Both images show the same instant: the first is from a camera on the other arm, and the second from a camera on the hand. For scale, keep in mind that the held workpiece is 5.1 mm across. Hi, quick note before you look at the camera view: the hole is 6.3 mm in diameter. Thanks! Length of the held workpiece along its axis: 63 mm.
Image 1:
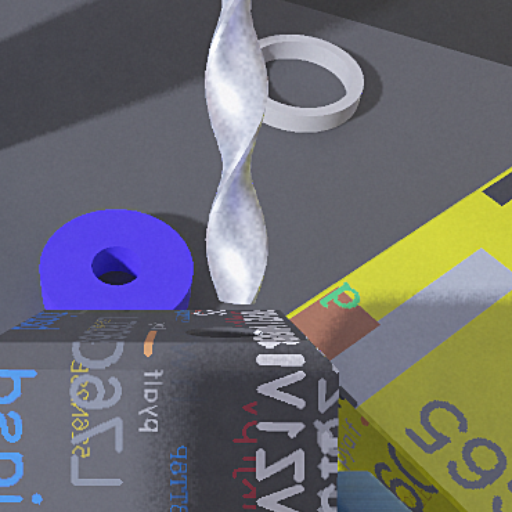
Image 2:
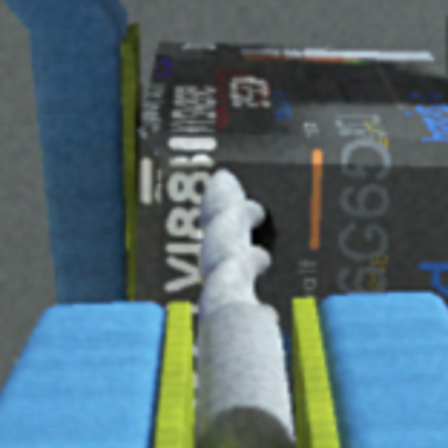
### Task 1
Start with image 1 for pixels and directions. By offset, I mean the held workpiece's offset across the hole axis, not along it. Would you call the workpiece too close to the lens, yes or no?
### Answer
Yes
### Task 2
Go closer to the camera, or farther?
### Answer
Farther.
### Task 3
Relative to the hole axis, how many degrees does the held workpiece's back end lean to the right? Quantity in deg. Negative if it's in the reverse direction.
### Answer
0
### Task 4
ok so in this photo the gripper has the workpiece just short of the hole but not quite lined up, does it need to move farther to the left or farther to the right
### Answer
farther to the left
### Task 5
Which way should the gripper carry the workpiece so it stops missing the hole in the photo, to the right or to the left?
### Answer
It should carry it to the left.
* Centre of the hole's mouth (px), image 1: (224, 332)
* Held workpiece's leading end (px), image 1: (236, 301)
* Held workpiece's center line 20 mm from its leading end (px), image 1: (236, 55)
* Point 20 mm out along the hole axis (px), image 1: (224, 101)
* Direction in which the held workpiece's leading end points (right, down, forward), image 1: [0.01, 0.99, 0.10]
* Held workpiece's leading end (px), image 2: (230, 199)
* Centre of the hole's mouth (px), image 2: (239, 235)
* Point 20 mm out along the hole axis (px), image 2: (243, 311)
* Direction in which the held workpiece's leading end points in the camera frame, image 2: [-0.03, -0.08, 1.00]
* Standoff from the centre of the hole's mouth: 3.1 mm
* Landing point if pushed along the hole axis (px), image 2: (230, 190)
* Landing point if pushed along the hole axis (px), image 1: (236, 338)
